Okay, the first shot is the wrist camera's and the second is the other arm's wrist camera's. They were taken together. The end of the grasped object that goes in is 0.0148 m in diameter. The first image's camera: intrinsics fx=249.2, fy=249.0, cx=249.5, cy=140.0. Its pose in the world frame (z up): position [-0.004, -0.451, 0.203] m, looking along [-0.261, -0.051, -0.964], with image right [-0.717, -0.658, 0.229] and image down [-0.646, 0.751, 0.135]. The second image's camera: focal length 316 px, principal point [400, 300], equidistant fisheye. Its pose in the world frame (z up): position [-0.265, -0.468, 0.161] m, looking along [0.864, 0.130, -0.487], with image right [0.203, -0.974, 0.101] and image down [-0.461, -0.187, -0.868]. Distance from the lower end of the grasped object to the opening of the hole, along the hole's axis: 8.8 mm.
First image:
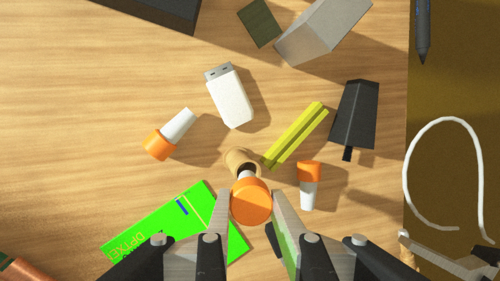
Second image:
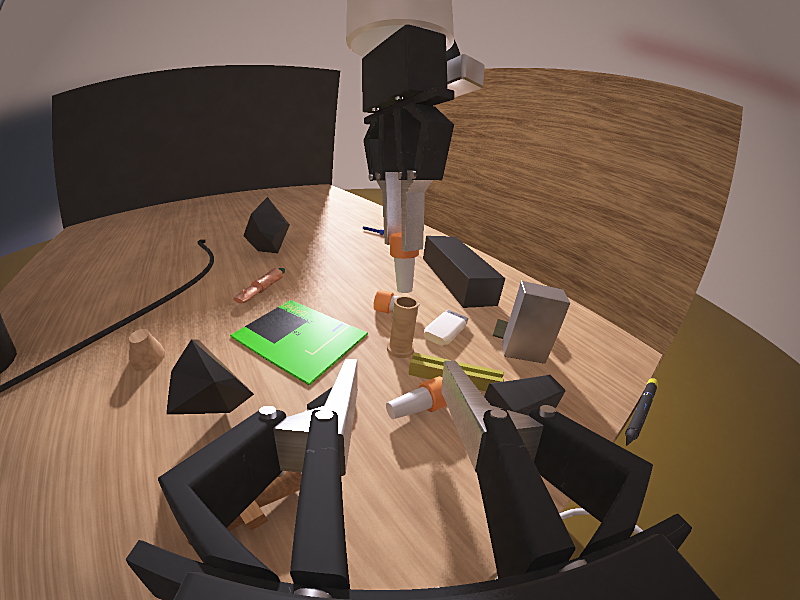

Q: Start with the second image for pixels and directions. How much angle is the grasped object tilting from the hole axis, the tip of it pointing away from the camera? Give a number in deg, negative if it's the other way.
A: -7
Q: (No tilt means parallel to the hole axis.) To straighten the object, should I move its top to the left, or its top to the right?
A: Top to the right
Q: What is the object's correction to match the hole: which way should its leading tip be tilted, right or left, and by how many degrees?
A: Left, 7 degrees
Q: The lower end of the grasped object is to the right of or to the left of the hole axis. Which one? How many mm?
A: 2 mm left
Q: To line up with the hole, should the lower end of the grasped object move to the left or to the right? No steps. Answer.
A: Right
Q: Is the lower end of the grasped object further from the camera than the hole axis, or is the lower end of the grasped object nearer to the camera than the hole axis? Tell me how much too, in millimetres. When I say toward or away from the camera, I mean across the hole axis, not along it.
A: 1 mm further
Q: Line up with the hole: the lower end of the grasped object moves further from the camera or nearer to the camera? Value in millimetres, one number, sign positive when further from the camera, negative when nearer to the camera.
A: -1
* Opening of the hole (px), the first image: [248, 173]
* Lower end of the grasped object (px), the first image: [247, 178]
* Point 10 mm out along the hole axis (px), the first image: [251, 177]
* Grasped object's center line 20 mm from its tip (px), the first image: [249, 190]
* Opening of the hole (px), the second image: [406, 302]
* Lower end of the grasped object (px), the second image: [404, 290]
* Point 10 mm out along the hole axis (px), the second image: [407, 290]
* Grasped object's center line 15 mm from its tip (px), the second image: [404, 270]
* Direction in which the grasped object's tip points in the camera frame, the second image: [0.01, 0.93, 0.37]
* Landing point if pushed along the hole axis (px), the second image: [403, 300]
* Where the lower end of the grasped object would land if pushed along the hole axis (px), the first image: [244, 174]
